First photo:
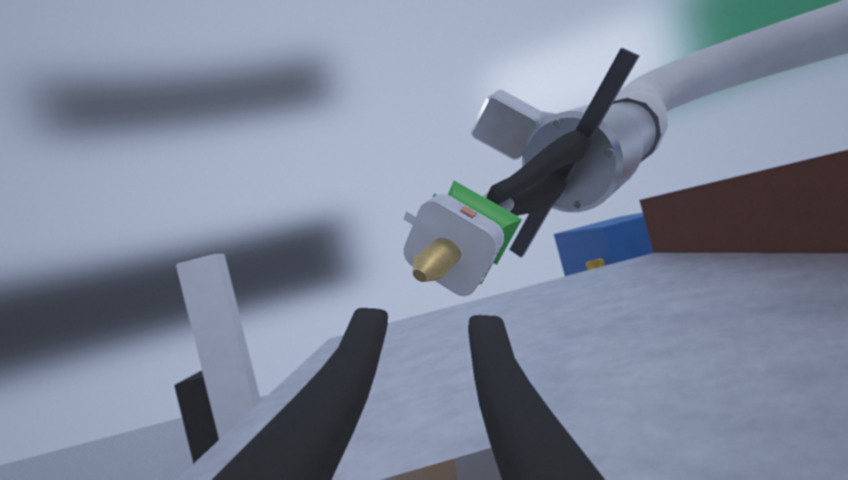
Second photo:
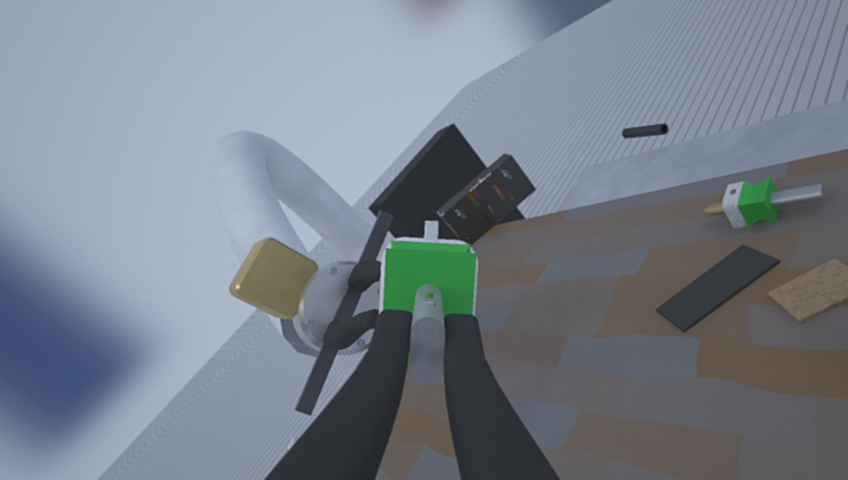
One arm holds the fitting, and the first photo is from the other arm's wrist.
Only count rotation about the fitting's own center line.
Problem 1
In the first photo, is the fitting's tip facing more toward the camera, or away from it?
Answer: toward

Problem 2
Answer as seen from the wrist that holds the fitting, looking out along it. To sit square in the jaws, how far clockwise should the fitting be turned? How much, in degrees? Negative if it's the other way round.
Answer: 0

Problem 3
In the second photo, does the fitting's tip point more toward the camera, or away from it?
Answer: away
